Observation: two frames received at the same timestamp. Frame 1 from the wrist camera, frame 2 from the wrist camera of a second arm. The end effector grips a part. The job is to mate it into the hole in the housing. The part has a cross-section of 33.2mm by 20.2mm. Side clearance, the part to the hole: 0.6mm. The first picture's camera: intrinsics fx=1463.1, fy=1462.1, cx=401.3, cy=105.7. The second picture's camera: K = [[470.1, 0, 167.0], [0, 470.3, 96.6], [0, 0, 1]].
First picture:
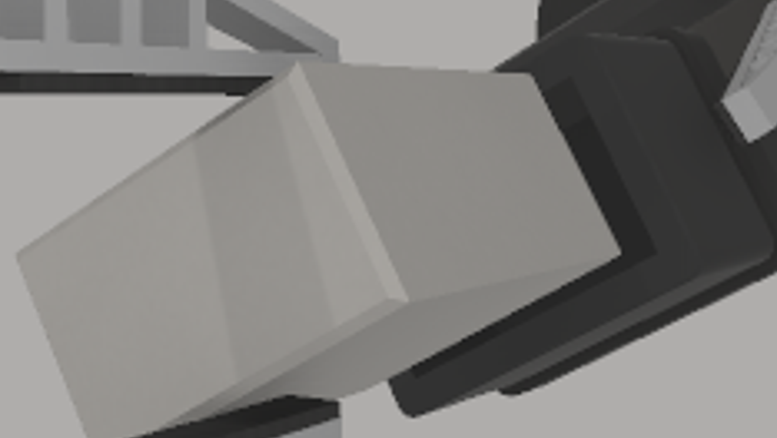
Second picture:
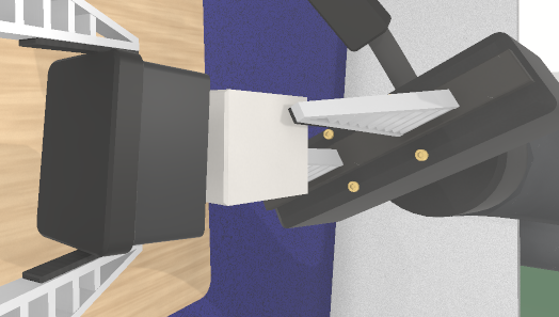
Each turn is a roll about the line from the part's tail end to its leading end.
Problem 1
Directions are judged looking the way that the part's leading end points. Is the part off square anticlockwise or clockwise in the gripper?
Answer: Anticlockwise
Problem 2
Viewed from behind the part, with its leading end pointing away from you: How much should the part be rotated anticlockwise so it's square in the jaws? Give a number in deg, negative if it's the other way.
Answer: -29
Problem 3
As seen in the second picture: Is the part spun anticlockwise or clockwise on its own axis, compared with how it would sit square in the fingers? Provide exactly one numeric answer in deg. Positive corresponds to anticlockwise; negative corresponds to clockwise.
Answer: -29
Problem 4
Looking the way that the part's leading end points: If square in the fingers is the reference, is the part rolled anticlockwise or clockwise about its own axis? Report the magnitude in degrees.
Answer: Anticlockwise, 29°
